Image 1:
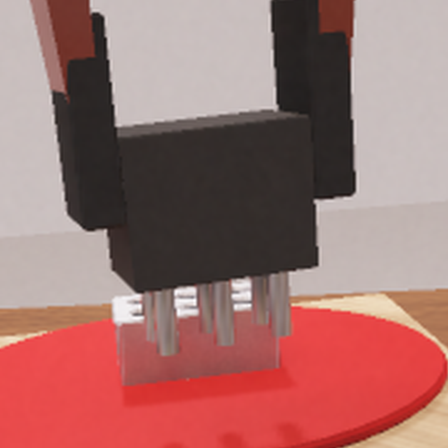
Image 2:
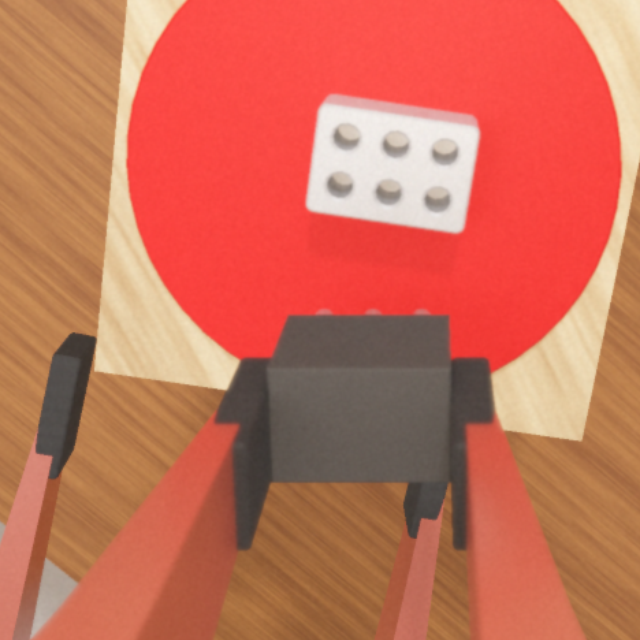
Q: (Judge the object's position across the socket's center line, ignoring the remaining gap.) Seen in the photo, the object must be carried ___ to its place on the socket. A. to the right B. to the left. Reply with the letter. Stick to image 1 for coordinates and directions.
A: B
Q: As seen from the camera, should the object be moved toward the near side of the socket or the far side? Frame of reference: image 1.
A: far
